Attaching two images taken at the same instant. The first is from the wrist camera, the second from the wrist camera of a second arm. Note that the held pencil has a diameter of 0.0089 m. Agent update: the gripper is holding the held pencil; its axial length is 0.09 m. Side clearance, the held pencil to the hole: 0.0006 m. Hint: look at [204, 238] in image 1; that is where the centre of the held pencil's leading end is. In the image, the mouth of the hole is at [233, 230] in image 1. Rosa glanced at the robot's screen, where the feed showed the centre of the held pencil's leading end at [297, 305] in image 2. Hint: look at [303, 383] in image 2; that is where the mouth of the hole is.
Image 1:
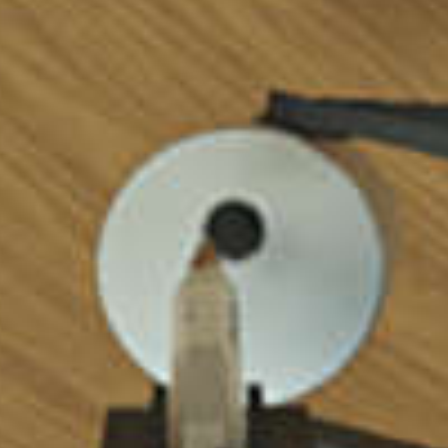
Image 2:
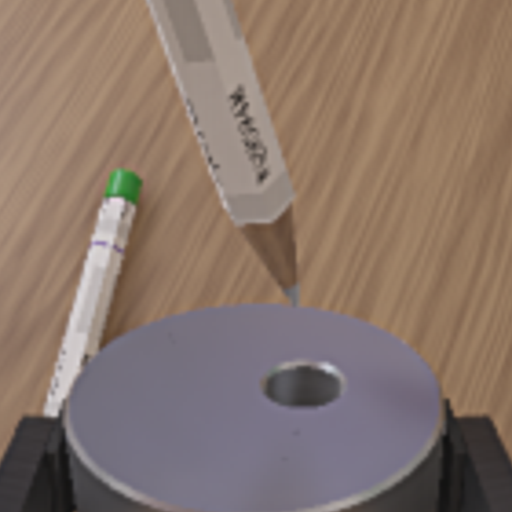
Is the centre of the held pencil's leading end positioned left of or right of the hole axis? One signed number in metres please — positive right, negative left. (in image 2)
-0.001
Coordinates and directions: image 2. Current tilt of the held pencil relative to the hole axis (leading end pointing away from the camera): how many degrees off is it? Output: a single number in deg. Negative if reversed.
17.4
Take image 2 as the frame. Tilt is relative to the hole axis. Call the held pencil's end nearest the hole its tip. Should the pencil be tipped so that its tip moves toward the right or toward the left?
Its tip should move toward the left.
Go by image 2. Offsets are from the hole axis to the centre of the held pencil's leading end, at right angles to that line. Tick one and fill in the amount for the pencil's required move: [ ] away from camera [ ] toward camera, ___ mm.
Toward camera, 2 mm
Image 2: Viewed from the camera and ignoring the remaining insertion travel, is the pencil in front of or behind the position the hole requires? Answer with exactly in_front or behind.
behind
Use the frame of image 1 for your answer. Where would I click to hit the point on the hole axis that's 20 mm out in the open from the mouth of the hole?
[206, 244]
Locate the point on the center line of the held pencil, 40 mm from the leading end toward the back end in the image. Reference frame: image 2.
[208, 58]
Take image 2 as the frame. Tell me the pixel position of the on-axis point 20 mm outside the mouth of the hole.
[302, 252]
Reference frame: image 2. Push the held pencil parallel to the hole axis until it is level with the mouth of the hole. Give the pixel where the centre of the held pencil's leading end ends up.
[297, 374]
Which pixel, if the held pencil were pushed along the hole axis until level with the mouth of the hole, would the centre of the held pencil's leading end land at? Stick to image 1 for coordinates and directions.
[219, 230]
